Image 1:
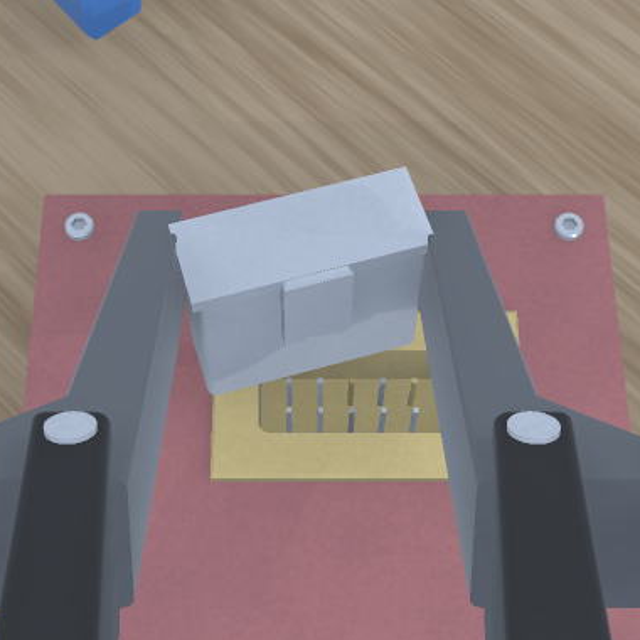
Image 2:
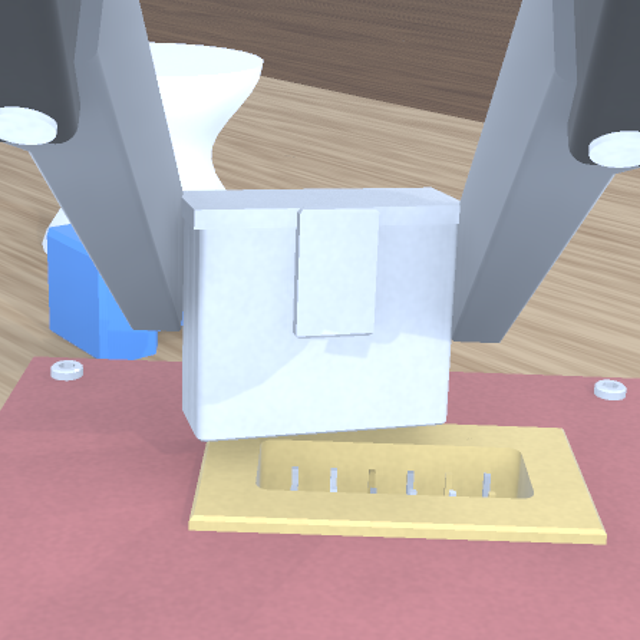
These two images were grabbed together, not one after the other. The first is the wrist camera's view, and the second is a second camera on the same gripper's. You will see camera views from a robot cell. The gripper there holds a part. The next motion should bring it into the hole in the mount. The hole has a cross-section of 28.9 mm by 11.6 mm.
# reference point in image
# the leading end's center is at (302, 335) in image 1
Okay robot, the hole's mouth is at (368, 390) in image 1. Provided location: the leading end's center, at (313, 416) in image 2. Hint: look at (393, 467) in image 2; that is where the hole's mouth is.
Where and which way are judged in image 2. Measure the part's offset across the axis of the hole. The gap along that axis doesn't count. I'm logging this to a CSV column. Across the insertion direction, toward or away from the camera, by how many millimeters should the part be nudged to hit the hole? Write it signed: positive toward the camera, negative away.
6.6

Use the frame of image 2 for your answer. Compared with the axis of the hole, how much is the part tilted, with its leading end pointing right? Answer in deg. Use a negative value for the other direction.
0.3

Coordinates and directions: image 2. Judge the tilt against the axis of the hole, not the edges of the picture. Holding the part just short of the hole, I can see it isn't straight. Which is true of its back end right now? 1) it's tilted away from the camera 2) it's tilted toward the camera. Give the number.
1

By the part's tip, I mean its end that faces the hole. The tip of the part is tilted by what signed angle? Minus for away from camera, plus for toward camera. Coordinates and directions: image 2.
+4.9°

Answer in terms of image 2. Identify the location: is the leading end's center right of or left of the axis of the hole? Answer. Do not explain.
Left

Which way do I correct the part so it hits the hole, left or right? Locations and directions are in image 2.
right

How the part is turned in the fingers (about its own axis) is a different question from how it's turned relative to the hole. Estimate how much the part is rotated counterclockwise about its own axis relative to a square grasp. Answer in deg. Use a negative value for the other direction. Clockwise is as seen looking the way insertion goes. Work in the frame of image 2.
16.5

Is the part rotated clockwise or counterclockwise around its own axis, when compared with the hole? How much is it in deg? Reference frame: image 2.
Counterclockwise, 16.5°
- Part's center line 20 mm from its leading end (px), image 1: (302, 255)
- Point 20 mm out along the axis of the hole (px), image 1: (375, 328)
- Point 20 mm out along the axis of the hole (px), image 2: (403, 291)
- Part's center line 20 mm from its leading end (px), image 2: (320, 241)
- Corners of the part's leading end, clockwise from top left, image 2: (180, 408), (415, 393), (449, 425), (197, 443)
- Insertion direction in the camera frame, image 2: [-0.04, 0.95, 0.30]
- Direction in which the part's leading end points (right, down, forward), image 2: [-0.04, 0.98, 0.22]
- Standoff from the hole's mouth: 2.5 mm
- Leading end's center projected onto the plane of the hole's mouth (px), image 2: (312, 436)
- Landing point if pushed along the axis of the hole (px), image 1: (302, 343)

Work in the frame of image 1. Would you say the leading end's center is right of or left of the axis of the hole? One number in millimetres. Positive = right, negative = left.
-9.1

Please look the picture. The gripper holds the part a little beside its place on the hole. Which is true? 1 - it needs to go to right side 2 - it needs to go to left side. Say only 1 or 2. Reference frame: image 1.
1

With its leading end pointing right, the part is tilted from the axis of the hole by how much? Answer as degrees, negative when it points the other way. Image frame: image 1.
0.4
